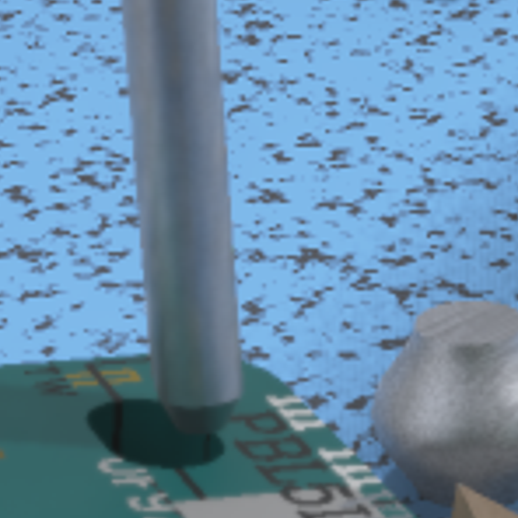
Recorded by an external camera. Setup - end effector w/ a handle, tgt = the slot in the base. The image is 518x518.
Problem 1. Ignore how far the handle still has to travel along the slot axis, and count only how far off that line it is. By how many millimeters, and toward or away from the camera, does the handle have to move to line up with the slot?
2.1 mm toward the camera.
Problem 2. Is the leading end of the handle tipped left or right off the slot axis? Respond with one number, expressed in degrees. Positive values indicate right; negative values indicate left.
8
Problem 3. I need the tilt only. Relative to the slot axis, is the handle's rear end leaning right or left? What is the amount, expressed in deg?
left, 8°
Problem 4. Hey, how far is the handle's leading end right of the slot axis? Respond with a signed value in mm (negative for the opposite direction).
4.4
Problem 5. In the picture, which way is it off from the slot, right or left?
right
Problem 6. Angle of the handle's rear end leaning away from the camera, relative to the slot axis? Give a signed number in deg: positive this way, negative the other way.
1
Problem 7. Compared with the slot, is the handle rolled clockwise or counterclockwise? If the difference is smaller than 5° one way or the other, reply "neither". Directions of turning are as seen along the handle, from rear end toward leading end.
clockwise
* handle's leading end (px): [199, 418]
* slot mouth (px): [154, 433]
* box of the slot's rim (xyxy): [85, 399, 225, 468]
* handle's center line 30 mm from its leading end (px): [178, 130]
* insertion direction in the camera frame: [-0.07, 0.92, 0.39]
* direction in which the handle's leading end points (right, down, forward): [0.06, 0.93, 0.37]
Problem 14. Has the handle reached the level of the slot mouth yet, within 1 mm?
yes
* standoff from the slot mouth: 1.0 mm
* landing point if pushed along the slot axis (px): [199, 427]
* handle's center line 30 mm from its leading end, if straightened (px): [218, 132]
